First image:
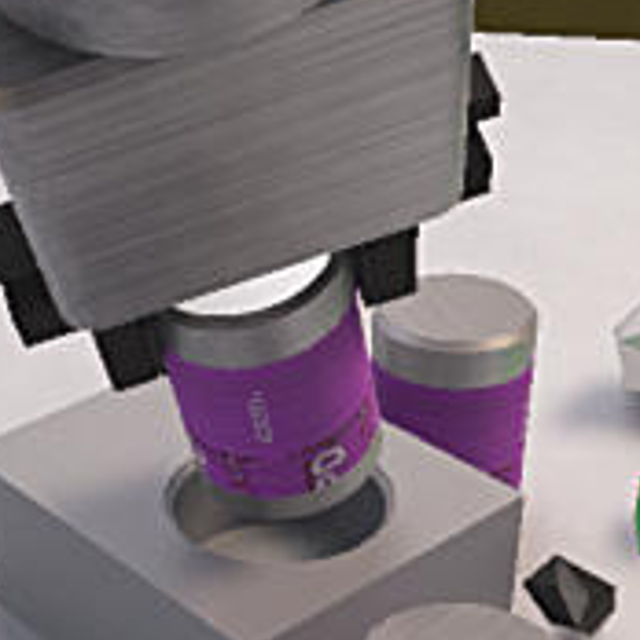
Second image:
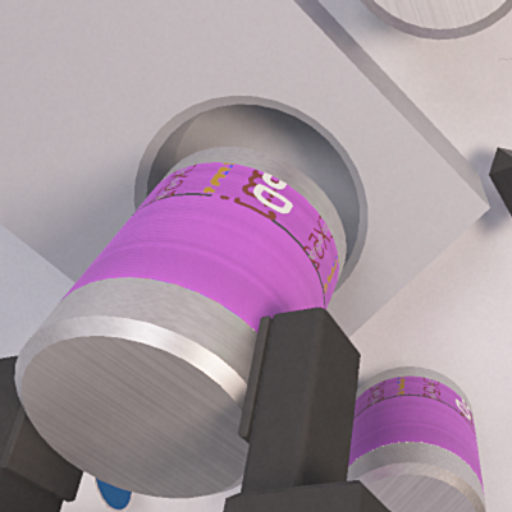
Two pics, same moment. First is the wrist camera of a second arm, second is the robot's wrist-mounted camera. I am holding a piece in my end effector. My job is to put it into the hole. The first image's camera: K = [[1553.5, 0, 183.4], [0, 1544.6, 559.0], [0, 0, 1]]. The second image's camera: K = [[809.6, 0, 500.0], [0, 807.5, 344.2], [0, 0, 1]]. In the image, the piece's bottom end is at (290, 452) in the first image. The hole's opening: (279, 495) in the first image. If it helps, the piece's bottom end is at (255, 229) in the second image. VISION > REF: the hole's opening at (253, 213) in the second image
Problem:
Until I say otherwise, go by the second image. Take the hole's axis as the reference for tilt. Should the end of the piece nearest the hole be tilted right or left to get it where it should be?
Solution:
left
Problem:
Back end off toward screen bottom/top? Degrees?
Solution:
Toward screen bottom, 16°
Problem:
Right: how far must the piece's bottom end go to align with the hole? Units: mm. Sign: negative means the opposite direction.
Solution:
-2.3
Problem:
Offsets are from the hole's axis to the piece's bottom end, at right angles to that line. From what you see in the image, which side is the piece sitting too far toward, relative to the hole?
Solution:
The right
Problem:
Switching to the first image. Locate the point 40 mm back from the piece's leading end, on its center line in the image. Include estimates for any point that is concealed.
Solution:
(256, 316)
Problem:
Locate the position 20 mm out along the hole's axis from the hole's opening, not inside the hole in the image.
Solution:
(279, 416)
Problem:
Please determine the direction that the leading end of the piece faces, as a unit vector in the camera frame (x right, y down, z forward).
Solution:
[0.22, 0.60, 0.77]
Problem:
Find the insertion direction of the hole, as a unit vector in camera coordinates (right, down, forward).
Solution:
[0.04, 0.81, 0.59]
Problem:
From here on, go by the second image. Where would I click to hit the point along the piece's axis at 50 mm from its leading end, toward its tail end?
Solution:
(158, 391)
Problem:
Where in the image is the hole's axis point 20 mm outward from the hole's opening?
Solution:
(235, 238)
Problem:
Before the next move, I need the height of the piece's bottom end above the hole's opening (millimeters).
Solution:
11.3 mm
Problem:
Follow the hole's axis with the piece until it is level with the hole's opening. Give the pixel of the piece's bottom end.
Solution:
(264, 215)
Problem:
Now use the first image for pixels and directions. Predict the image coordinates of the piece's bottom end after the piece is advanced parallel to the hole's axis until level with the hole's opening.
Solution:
(290, 496)
